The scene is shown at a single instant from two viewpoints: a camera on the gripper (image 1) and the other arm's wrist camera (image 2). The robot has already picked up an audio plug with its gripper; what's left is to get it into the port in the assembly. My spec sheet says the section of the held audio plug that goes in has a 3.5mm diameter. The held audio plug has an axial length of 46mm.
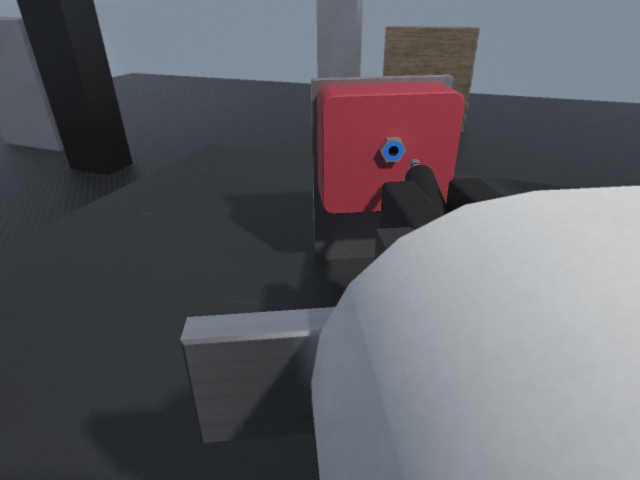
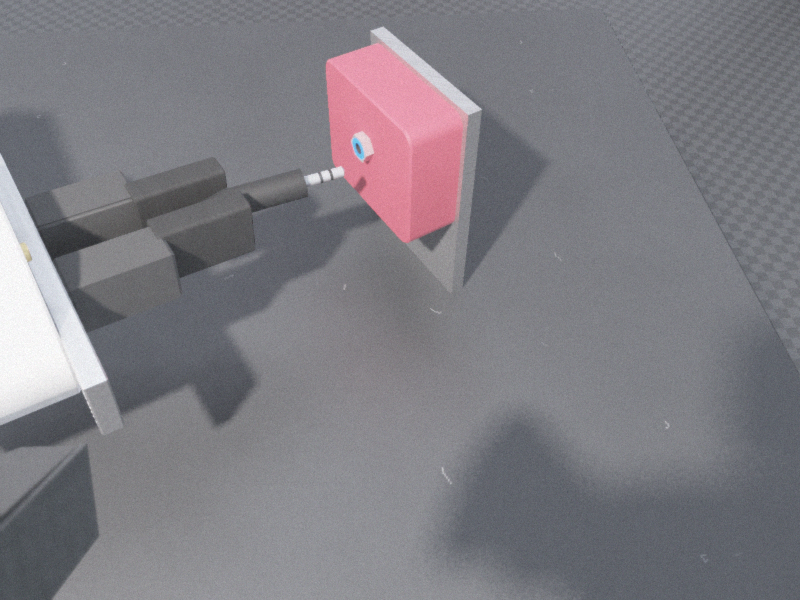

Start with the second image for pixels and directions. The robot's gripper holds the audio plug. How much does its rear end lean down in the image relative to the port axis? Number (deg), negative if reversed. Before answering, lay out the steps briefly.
Tip at (343, 171)
30 mm back along its center line: (255, 196)
If it were straight, that would be at (260, 204)
The difference has a component of 9.5 px up in the image
At about 3.23 px/mm, that's 9.5 / 3.23 = 2.9 mm
Its rear end leans asin(2.9 / 30) = 6° that way, so its tip points down in the image
Answer: -6
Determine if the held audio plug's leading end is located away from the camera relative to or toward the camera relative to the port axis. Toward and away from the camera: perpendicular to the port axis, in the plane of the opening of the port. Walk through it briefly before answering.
The second image: tip at (343, 171), port at (358, 148)
The first image: tip at (414, 163), port at (393, 151)
Let g be the gap along the axis, d the offset away from the second image's camera, and s the offset downward in the second image
s ≈ 5.1 mm
In the second image it looks 7.1 mm out along the axis: 0.92 g + 0.39 d = 7.1
In the first image it looks 3.1 mm across the axis (right is positive): -1.0 d + 0.06 s = 3.1
Solving: g = 8.9 mm, d = -2.8 mm
Answer: toward
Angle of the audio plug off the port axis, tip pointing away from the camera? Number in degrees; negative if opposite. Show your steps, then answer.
Tip at (343, 171)
30 mm back along its center line: (255, 196)
If it were straight, that would be at (260, 204)
The difference has a component of 3.2 px away from the camera
At about 0.8 px/mm, that's 3.2 / 0.8 = 4.0 mm
Its rear end leans asin(4.0 / 30) = 8° that way, so its tip points toward the camera
Answer: -8
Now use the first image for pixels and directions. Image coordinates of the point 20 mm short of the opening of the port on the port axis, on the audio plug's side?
(408, 169)
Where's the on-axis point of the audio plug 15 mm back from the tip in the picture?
(419, 179)
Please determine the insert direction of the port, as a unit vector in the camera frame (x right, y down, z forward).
[-0.09, -0.49, 0.86]
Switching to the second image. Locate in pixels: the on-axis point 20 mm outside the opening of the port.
(305, 169)
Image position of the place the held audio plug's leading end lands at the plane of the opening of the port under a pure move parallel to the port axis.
(367, 161)
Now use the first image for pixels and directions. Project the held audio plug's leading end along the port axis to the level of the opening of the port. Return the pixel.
(407, 155)
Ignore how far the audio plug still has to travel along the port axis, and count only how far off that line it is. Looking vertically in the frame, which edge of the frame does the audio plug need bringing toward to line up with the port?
The top edge
